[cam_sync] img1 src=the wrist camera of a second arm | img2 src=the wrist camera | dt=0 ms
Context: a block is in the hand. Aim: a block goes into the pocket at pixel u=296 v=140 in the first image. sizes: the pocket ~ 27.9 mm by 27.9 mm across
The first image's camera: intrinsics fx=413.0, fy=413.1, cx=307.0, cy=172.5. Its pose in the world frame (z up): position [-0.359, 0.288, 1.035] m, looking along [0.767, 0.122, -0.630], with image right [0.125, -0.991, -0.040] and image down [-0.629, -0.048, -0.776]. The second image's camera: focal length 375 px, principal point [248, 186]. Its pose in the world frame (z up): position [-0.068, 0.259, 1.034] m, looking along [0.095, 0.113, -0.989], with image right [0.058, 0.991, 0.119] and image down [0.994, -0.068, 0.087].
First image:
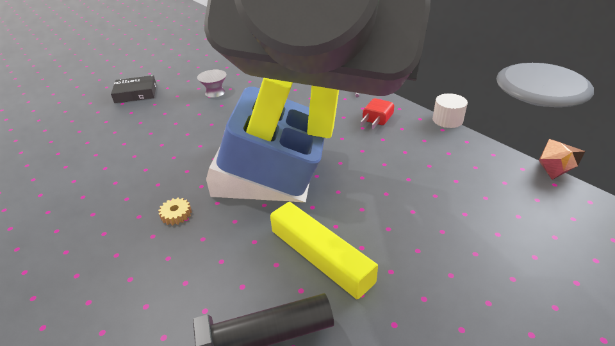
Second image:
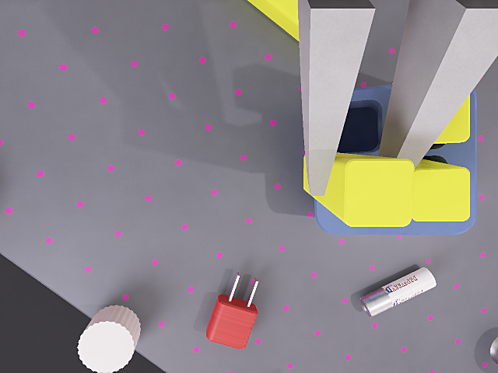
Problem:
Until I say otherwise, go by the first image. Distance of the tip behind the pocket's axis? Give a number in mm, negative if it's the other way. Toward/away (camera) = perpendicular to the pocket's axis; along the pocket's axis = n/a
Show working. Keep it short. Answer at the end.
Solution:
Tip at [320, 130], pocket at [296, 140]
Gap along the axis ≈ 2.8 mm
Pushed straight in, it lands at [319, 132]
Its miss has a component of 16.6 px away from the viewer
Scale that way ≈ 0.66 px/mm
Offset = 16.6 / 0.66 = 25.2 mm
So: 25.2
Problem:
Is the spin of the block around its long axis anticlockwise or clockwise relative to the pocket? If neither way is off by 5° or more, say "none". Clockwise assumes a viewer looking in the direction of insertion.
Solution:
none
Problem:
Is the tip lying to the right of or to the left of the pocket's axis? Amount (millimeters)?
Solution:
14.9 mm right
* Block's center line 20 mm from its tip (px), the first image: [322, 110]
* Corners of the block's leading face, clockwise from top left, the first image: [311, 122], [333, 126], [330, 138], [307, 134]
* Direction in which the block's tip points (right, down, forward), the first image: [-0.08, 0.77, 0.63]
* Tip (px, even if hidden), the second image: [322, 172]
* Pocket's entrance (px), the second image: [355, 127]
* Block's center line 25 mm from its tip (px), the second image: [333, 176]
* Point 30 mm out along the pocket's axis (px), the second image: [355, 124]
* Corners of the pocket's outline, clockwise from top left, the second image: [327, 103], [382, 98], [383, 151], [329, 154]
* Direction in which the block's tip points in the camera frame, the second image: [0.00, -0.11, 0.99]
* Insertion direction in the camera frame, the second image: [0.27, -0.11, 0.96]
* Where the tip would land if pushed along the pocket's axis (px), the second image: [323, 171]
